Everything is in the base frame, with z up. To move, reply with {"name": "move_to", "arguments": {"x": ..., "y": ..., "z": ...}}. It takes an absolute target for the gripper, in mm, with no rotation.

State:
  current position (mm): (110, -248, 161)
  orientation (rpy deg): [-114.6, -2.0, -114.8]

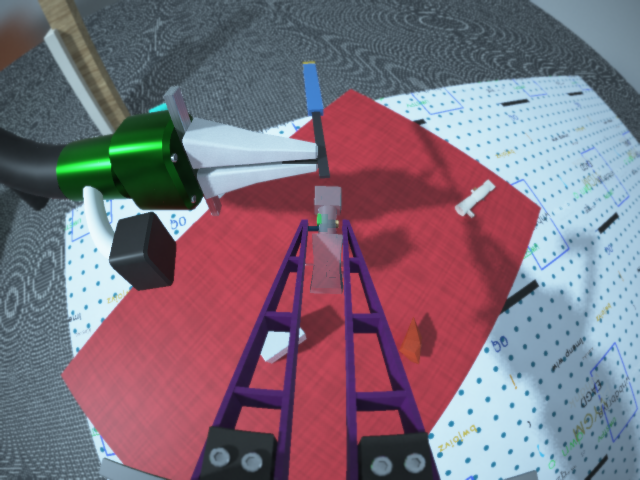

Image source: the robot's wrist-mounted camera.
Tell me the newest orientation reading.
[-114.6, -2.0, -114.8]
